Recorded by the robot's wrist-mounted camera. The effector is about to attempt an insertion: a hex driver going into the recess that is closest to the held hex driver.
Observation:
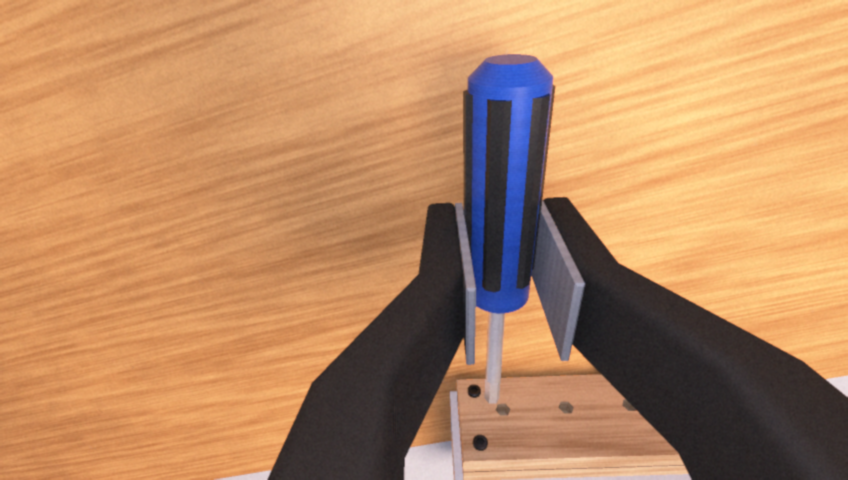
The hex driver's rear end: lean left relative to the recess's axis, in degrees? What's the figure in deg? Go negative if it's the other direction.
0
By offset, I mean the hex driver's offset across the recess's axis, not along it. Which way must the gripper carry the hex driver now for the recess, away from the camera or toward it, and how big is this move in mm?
Away from the camera, 2.2 mm.
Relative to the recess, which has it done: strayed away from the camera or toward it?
toward
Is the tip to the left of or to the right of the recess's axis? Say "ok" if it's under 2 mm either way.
Left
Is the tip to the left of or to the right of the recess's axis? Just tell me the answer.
Left
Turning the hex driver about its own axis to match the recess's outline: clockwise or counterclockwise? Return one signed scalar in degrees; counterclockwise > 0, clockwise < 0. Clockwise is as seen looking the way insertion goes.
0
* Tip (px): (491, 398)
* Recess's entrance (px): (502, 409)
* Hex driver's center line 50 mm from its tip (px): (499, 269)
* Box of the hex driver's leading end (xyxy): [484, 392, 498, 404]
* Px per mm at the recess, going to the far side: 2.8
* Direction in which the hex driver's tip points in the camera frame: [0.06, 0.83, 0.56]
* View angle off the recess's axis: 34 degrees
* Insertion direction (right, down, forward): [0.06, 0.83, 0.56]
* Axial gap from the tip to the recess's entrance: 8.0 mm
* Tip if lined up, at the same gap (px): (504, 393)
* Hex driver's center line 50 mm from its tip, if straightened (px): (499, 269)
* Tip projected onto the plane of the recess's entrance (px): (490, 414)
